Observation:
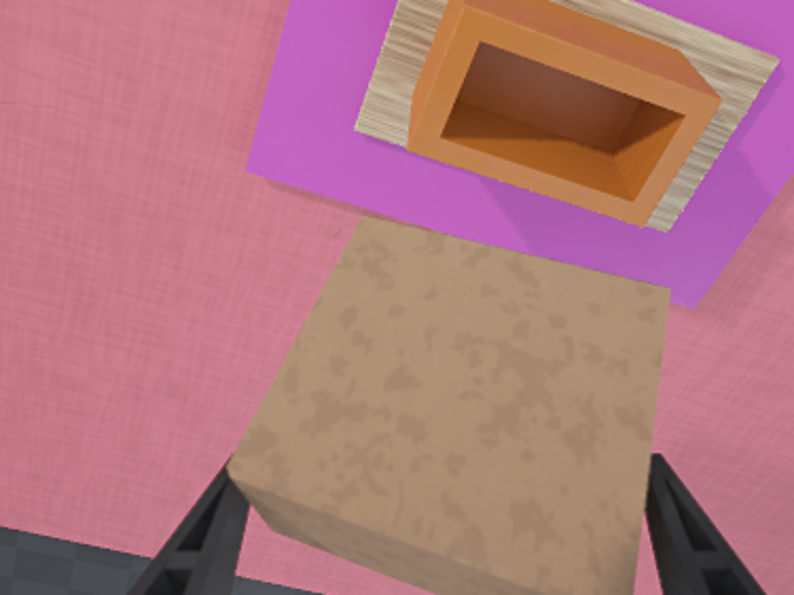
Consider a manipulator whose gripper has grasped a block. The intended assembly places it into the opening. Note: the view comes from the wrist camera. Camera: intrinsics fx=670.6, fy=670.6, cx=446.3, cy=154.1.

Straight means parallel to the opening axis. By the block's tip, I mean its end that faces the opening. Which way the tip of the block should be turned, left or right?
It should be turned to the left.
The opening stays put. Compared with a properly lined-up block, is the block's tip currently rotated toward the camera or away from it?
The tip is rotated 12° toward the camera.
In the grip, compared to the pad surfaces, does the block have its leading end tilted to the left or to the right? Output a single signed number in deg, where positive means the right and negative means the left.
19
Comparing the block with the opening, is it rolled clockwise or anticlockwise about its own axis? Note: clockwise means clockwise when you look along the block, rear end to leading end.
anticlockwise
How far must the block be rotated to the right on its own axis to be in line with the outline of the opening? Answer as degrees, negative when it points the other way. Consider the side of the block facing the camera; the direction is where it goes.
21
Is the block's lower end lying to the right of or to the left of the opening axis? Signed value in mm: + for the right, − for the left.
-15.8
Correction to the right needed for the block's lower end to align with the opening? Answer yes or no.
yes
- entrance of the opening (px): (561, 126)
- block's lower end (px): (507, 287)
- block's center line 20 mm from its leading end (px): (469, 408)
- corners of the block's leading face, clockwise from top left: (369, 215), (664, 286), (641, 357), (384, 288)
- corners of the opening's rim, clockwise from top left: (480, 40), (686, 115), (633, 202), (439, 138)
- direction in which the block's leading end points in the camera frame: [0.32, -0.68, 0.66]
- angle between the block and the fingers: 25°
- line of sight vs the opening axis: 28°
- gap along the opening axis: 48.5 mm
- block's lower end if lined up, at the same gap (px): (609, 269)
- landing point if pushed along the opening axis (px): (489, 141)
